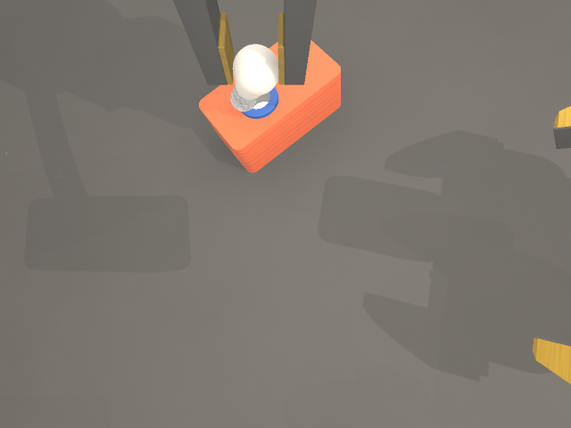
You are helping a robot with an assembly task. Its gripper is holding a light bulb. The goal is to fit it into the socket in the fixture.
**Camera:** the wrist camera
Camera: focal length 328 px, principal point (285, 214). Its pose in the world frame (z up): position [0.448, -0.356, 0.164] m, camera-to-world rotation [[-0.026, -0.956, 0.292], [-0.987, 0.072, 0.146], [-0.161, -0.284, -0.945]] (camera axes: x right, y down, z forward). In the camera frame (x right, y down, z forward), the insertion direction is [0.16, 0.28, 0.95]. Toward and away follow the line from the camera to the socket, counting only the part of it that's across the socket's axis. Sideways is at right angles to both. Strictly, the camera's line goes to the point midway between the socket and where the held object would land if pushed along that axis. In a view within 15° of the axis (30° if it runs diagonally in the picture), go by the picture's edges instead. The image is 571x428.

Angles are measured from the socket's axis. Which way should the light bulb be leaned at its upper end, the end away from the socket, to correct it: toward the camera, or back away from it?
Back away from it
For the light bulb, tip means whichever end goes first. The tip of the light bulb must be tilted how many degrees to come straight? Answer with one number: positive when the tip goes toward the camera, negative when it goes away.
+17°
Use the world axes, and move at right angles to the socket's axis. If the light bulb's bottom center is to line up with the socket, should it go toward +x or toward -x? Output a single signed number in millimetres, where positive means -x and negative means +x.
-4
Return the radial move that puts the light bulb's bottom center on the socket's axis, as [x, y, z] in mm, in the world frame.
[4.0, -6.3, 0.0]
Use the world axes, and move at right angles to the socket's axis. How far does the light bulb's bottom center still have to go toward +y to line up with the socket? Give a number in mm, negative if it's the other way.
-6
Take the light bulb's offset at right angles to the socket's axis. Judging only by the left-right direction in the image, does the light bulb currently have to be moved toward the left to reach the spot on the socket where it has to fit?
No
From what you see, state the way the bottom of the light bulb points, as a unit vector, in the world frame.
[0.10, 0.50, -0.86]
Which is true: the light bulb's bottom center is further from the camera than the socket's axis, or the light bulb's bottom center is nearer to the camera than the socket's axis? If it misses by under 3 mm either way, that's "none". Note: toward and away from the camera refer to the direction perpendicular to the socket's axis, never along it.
none
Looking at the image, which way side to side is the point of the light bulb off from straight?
Left
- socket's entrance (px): (257, 97)
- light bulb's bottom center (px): (242, 100)
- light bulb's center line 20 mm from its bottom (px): (253, 76)
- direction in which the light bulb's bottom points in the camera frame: [-0.35, 0.19, 0.92]
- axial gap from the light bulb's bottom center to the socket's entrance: 5 mm
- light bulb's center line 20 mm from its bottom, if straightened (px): (228, 71)
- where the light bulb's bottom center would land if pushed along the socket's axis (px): (245, 106)
